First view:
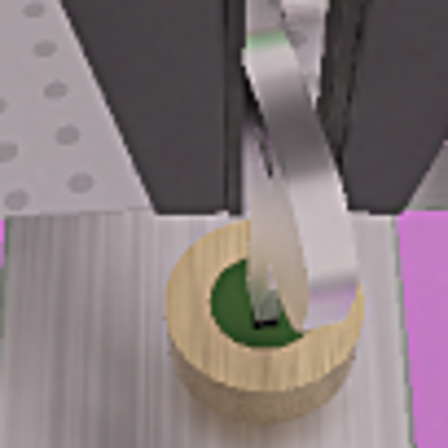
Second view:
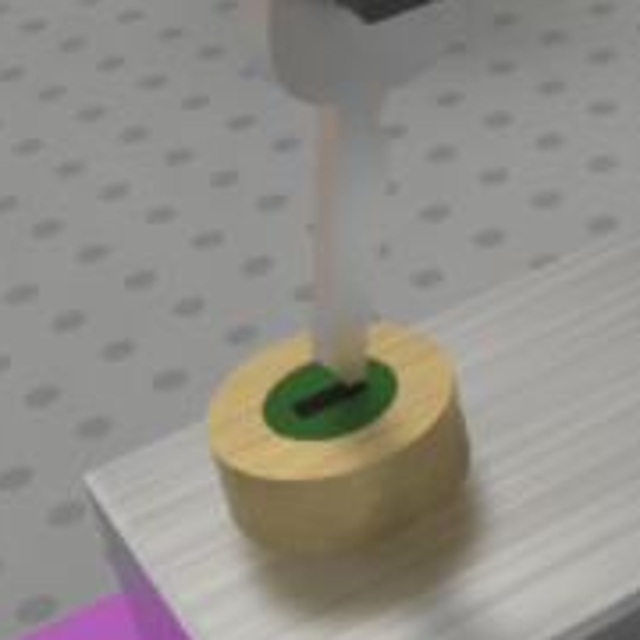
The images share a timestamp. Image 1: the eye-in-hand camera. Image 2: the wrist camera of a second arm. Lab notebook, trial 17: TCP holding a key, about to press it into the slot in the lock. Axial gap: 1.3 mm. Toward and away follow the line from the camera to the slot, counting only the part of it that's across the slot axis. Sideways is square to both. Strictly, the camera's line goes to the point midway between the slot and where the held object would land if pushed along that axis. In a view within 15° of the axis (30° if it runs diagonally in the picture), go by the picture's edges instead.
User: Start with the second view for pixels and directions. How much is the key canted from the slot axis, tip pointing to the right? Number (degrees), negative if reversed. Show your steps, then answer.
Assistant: Tip at [348, 376]
30 mm back along its center line: [357, 91]
If it were straight, that would be at [279, 112]
The difference has a component of 81.2 px to the right
At about 11.6 px/mm, that's 81.2 / 11.6 = 7.0 mm
Its upper end leans asin(7.0 / 30) = 13° that way, so its tip points to the left
Answer: -13

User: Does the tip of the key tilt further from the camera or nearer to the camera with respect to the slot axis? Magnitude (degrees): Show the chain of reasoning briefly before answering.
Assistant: If it were straight, the key would be seen about 54° from end-on
It's seen about 59° from end-on
Its upper end leans 59 - 54 = 5° further from the camera, so its tip points nearer to the camera
Answer: 5° nearer

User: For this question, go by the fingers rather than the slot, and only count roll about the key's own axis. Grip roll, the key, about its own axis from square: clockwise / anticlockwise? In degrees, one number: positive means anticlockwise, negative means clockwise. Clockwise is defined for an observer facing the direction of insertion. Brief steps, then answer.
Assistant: Across its tip, its midline runs from [339, 380] to [356, 373]
Square in the fingers, that would run from [337, 379] to [358, 374]
So it's rolled about 16° anticlockwise
Answer: 16

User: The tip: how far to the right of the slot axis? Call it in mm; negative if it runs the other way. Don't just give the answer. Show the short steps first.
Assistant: Tip at [348, 376], slot at [330, 397]
Gap along the axis ≈ 1.3 mm
Pushed straight in, it lands at [350, 387]
Its miss has a component of 22.0 px to the right
Scale that way ≈ 10.87 px/mm
Offset = 22.0 / 10.87 = 2.0 mm
Answer: 2.0

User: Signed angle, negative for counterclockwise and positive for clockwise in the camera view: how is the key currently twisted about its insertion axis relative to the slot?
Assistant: -16°
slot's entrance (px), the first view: [264, 301]
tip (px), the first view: [265, 311]
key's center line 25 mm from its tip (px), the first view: [275, 245]
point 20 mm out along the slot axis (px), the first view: [269, 206]
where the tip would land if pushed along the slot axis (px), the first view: [265, 317]
